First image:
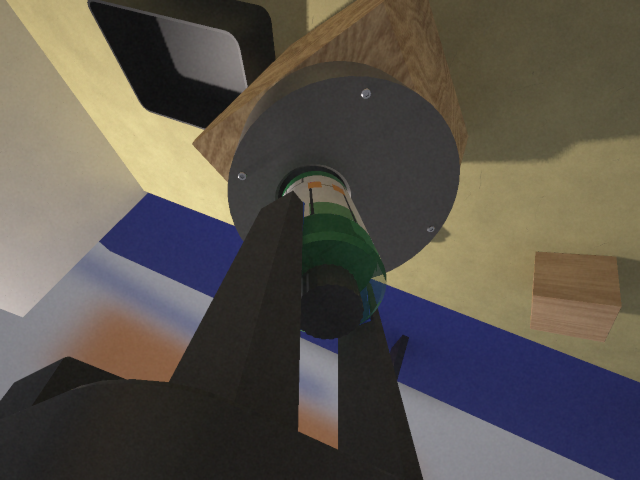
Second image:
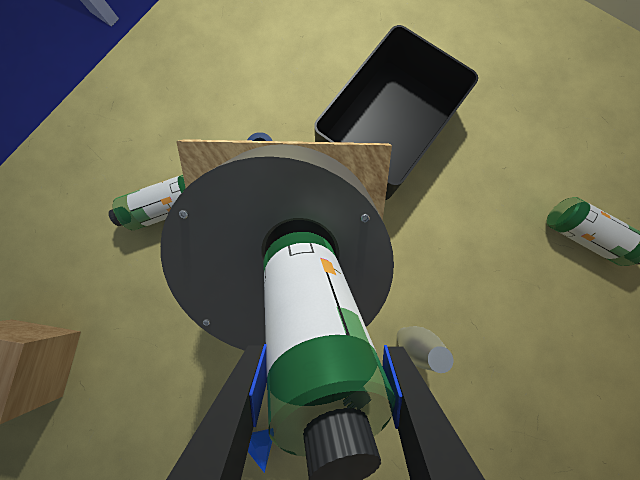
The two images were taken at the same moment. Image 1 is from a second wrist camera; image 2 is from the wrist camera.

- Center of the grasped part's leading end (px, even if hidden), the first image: (315, 204)
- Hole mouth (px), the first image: (313, 200)
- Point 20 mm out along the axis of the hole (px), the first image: (315, 217)
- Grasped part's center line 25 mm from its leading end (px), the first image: (317, 218)
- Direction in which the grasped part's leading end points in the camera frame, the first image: [-0.06, -0.43, 0.90]
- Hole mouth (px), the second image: (300, 254)
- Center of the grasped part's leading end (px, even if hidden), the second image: (299, 260)
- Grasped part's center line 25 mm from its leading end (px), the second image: (305, 287)
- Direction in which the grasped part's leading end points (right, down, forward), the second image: [-0.19, -0.51, 0.84]
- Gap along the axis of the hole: 0.61 cm
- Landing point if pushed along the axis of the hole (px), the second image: (300, 255)
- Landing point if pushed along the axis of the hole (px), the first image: (314, 199)
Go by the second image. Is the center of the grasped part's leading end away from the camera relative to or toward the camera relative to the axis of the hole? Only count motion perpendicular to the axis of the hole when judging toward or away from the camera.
Away
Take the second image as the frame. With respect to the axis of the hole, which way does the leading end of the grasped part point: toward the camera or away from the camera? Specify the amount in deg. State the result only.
3 degrees toward
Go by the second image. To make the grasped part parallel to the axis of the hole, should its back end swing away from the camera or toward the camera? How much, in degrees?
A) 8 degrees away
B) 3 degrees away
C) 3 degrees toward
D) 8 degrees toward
C
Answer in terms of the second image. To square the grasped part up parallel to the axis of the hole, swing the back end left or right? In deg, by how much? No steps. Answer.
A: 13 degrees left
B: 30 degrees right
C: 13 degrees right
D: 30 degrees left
A
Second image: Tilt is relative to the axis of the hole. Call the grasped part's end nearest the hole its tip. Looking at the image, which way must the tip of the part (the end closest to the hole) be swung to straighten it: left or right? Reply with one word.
right
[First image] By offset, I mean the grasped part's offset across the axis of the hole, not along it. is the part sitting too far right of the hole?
yes
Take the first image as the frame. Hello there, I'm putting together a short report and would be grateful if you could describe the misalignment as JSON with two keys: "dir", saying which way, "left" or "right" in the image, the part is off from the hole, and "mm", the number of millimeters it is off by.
{"dir": "right", "mm": 1.1}
